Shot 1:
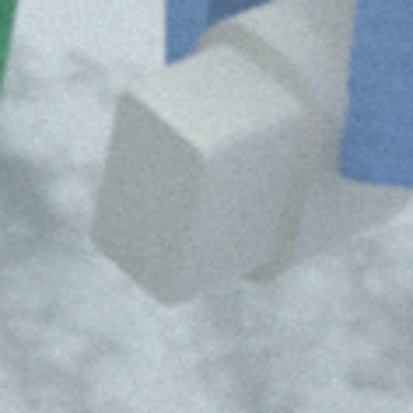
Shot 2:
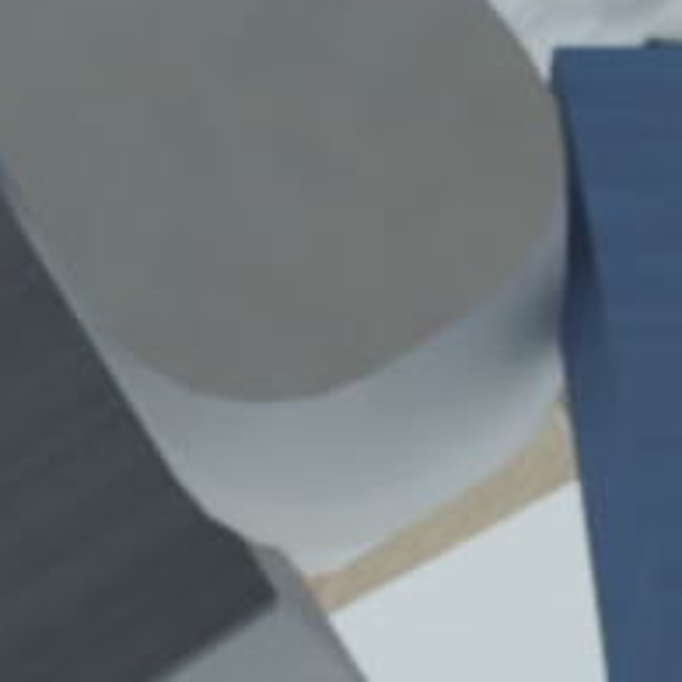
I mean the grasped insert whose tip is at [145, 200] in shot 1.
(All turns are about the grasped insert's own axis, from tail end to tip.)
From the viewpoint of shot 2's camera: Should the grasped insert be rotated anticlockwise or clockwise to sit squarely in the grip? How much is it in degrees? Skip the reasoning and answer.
31 degrees clockwise

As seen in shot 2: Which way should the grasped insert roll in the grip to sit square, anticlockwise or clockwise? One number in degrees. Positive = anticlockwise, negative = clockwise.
-31

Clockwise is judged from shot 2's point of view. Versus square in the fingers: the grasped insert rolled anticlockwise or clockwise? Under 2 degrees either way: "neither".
anticlockwise
